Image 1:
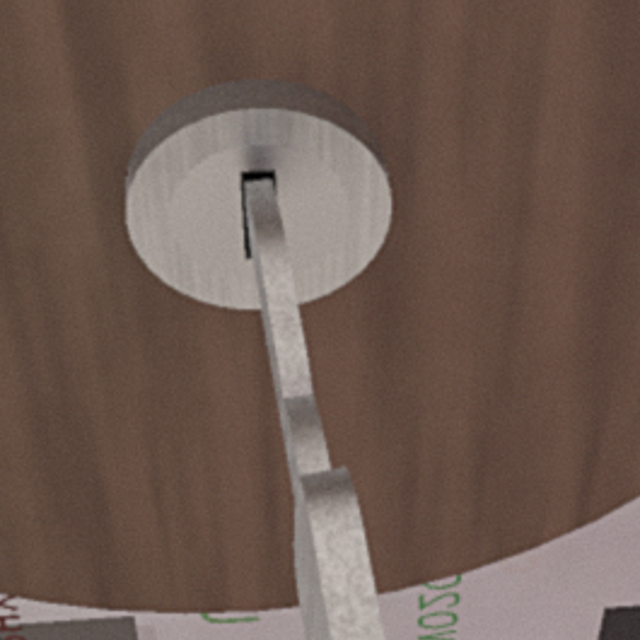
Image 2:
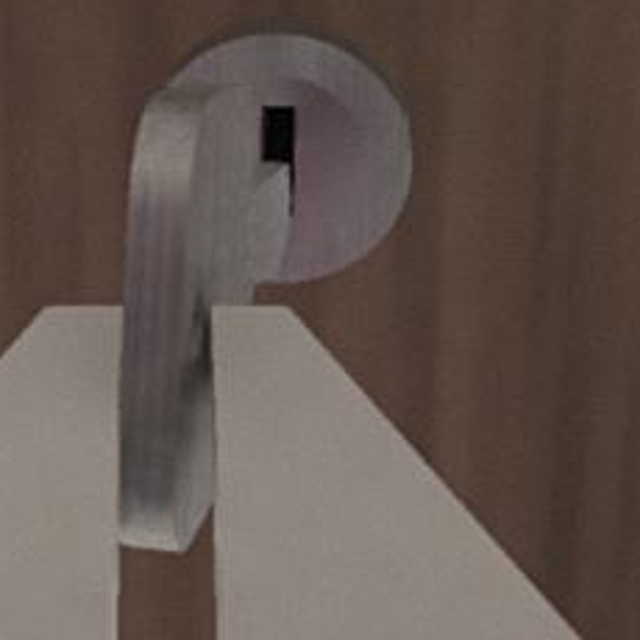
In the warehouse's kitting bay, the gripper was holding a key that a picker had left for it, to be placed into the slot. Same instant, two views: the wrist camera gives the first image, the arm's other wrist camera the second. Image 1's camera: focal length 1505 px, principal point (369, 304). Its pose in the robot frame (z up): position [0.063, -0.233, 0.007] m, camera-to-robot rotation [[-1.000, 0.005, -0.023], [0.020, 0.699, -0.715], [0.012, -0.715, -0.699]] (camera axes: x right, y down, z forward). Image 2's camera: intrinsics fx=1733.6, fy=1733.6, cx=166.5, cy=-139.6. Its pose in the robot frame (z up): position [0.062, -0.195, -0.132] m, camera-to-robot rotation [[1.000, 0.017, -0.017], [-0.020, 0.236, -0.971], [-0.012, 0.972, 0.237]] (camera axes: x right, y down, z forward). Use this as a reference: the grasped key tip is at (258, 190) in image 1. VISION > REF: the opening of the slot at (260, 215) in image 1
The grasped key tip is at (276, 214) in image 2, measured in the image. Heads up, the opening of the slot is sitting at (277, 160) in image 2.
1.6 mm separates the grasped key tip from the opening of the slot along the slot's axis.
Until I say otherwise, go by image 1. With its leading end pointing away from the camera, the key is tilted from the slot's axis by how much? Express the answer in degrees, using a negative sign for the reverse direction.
-18

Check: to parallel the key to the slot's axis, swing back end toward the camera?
yes

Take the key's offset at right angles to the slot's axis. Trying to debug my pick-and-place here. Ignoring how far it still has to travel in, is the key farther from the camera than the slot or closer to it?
Closer
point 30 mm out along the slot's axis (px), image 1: (277, 502)
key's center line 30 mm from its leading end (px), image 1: (322, 544)
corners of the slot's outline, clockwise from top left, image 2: (261, 104), (296, 106), (293, 215), (258, 213)
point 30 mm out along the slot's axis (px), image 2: (263, 345)
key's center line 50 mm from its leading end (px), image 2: (158, 329)
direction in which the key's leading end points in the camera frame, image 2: [0.19, 0.08, 0.98]
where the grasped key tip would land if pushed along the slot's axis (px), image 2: (276, 206)
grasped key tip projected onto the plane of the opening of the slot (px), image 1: (257, 177)
